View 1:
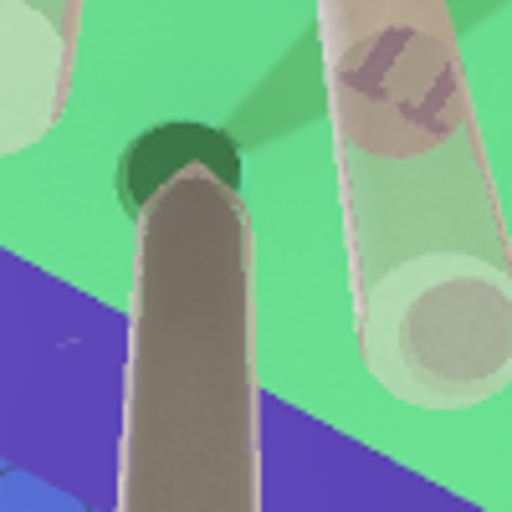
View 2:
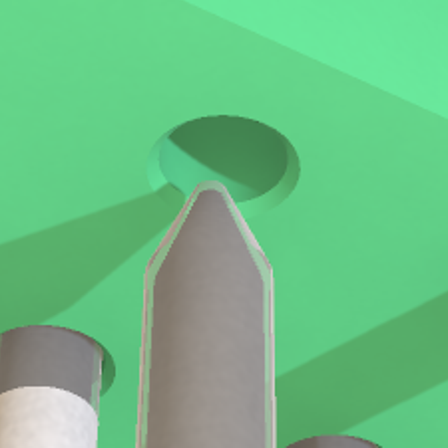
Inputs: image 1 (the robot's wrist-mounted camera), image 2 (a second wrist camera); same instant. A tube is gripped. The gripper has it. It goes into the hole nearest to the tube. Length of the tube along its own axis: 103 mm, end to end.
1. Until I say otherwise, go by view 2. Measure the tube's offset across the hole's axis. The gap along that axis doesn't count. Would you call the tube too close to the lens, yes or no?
No
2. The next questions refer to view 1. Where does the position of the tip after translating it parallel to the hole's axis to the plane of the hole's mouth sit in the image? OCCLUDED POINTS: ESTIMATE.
(195, 167)
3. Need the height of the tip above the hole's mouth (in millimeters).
1.1 mm
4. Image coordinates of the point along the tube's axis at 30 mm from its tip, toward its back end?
(191, 407)
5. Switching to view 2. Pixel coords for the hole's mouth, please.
(223, 169)
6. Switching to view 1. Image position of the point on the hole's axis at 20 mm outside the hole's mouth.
(180, 324)
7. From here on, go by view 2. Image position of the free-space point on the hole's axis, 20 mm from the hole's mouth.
(220, 386)
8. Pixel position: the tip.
(210, 190)
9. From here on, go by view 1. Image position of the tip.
(195, 174)
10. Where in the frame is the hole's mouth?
(184, 180)
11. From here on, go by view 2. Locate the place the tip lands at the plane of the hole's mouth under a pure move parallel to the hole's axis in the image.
(210, 179)
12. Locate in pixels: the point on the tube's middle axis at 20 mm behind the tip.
(206, 410)
